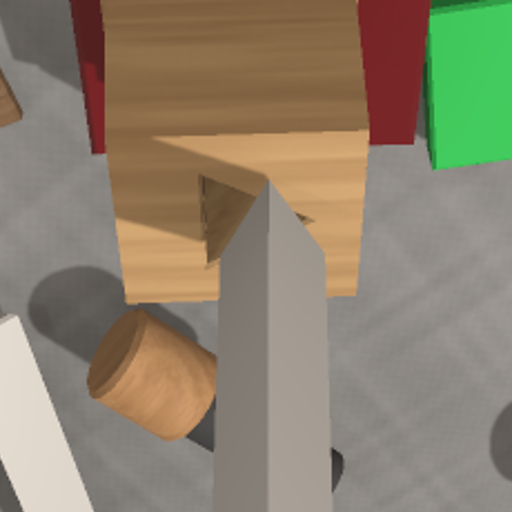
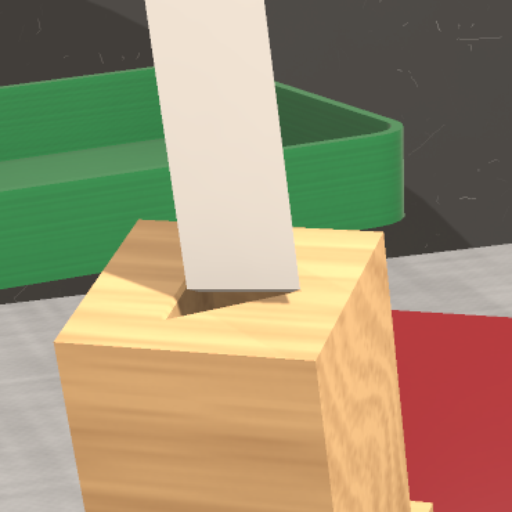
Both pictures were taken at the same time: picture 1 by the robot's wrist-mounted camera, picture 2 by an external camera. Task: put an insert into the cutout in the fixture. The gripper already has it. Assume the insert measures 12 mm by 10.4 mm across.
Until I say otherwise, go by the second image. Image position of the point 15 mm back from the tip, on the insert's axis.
(235, 143)
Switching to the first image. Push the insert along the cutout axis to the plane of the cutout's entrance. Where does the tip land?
(271, 221)
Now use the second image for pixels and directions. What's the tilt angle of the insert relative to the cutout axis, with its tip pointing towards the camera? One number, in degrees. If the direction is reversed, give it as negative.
7
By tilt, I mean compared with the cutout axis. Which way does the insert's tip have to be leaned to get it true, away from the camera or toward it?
Away
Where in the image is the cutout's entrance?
(221, 285)
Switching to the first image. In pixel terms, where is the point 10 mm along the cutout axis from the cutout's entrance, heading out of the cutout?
(242, 292)
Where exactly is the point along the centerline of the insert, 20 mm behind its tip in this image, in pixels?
(271, 355)
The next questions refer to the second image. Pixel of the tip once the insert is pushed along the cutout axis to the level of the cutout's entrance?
(254, 287)
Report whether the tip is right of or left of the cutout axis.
right
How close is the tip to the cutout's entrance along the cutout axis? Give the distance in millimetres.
0.8 mm
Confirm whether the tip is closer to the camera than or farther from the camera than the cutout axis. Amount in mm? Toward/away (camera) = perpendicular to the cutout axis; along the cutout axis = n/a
1.3 mm closer
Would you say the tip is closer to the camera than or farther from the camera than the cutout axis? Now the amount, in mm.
1.3 mm closer
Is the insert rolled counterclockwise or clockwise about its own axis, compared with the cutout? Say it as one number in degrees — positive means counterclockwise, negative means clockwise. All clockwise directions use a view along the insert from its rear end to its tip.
-28
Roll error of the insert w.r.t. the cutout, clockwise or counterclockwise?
clockwise
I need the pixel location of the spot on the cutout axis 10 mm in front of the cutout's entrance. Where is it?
(209, 200)
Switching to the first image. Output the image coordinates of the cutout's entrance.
(239, 223)
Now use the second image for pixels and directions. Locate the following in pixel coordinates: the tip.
(253, 280)
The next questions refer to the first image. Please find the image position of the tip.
(271, 227)
